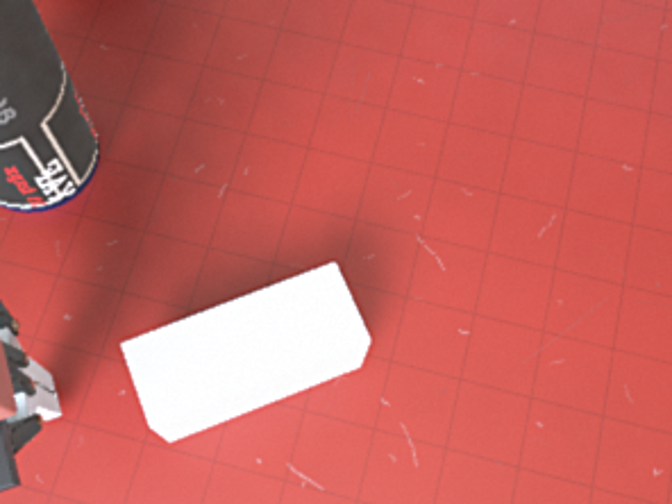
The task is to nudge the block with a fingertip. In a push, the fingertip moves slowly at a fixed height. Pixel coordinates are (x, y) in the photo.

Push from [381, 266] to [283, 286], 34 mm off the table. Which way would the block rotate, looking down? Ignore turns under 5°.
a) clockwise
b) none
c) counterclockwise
c
